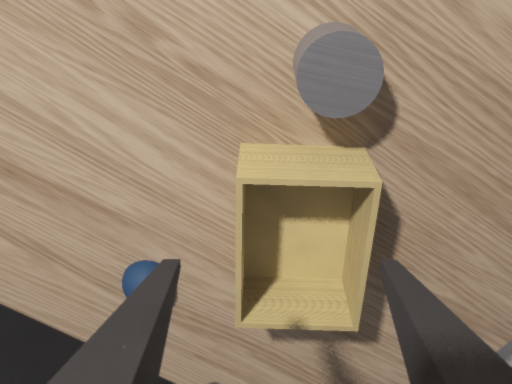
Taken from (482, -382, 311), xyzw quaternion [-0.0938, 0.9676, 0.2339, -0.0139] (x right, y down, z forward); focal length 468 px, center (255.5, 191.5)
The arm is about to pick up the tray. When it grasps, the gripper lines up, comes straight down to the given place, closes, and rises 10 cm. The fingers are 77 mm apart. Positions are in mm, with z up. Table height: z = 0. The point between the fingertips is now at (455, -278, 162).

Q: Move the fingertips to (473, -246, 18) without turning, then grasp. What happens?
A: It's held firmly, and lifts cleanly.
